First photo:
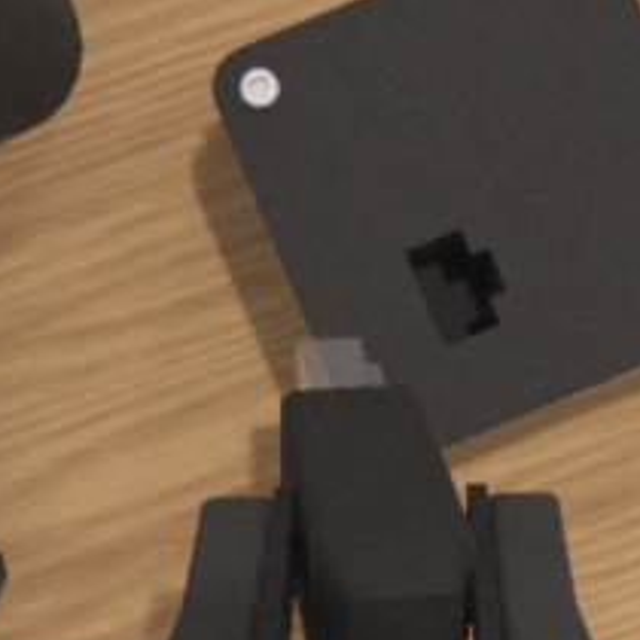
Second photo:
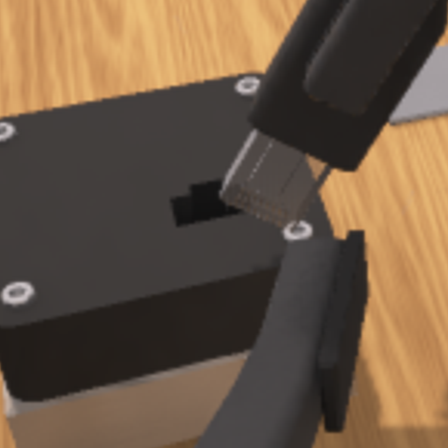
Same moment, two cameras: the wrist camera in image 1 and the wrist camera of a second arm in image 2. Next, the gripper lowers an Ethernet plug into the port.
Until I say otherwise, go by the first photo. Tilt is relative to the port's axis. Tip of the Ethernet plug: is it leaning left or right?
Left.
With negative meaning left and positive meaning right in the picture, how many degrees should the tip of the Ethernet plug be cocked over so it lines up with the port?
10°
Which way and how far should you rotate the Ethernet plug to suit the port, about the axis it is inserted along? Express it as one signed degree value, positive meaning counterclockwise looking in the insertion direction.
+22°
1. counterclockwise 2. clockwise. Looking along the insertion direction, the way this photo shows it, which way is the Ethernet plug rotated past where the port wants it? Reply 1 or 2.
2
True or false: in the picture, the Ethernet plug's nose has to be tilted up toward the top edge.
False
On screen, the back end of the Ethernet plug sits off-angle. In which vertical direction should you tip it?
Up
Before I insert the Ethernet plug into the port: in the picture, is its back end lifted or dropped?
Dropped
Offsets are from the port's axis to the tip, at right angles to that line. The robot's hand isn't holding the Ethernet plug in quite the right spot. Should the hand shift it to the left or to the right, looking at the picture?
It should shift it to the right.
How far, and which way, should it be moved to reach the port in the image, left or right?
13.8 mm right
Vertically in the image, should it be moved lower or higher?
Higher
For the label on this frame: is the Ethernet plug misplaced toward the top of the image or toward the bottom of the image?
Bottom
